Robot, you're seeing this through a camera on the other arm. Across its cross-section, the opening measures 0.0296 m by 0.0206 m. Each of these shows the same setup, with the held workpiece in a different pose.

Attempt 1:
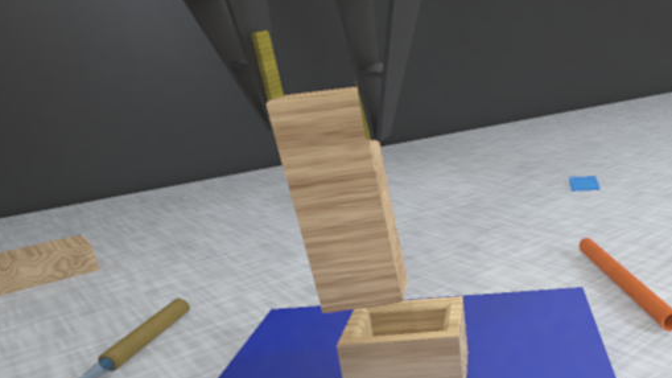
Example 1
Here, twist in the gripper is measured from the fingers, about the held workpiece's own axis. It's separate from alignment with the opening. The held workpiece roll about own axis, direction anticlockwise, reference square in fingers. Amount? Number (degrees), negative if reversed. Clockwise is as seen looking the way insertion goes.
+25
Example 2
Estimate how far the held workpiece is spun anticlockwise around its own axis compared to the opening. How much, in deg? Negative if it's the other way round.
+2
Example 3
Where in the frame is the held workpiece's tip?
x=367, y=297

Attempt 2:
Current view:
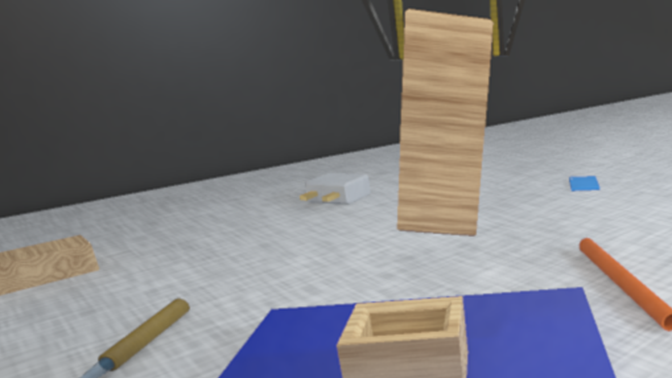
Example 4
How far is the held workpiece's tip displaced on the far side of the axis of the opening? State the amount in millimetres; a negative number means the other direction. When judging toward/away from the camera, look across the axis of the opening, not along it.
+6.0
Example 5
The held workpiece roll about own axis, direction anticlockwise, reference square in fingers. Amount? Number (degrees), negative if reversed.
0
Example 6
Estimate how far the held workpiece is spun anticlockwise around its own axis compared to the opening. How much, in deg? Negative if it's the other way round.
+2
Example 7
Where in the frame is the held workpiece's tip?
x=438, y=228

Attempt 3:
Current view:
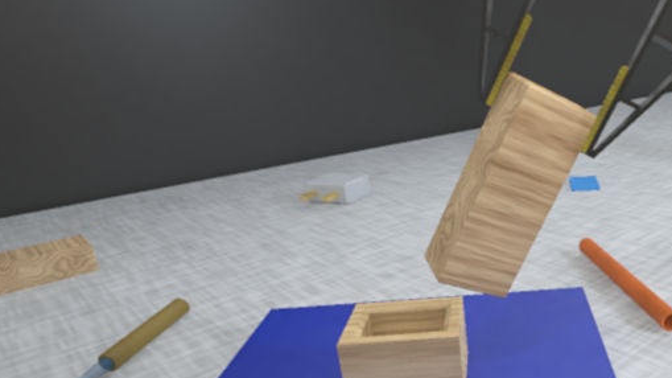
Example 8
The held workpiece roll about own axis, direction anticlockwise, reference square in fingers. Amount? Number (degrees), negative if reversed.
+29
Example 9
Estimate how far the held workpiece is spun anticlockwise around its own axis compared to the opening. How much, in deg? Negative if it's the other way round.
+21
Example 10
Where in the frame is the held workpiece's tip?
x=463, y=278

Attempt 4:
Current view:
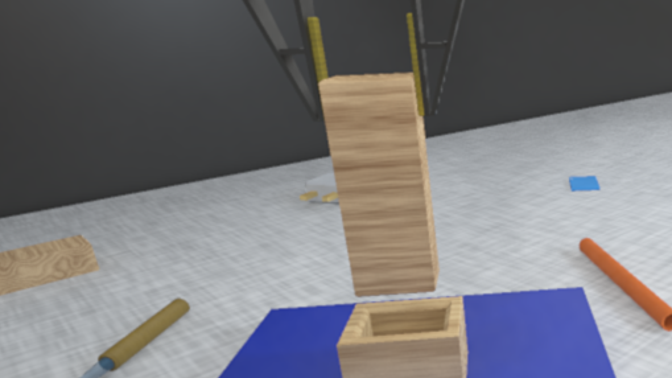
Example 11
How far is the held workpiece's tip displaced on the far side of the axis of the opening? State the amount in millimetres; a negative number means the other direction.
0.0
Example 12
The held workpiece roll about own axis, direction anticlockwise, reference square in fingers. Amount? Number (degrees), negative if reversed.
0
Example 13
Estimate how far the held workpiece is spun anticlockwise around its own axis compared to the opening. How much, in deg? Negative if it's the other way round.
0
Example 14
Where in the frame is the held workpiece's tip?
x=399, y=284
